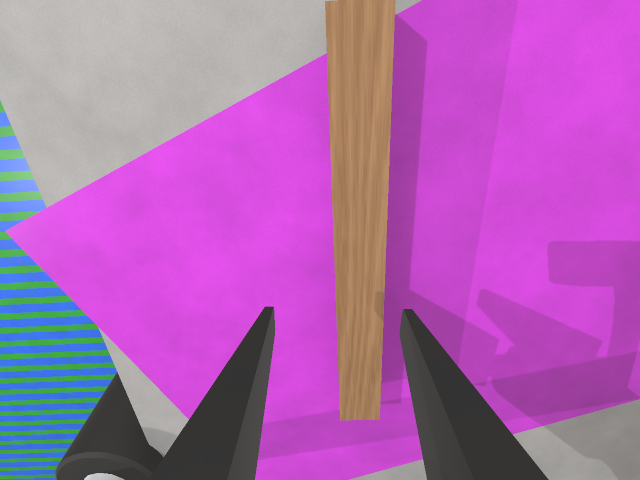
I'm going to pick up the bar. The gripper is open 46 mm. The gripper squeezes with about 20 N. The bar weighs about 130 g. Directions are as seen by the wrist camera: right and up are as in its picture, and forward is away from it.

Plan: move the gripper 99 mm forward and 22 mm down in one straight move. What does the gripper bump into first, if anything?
The bar

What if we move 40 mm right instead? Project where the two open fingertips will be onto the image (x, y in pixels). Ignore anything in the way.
(385, 318) and (511, 320)

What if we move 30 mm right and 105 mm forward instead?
(341, 284) and (413, 285)
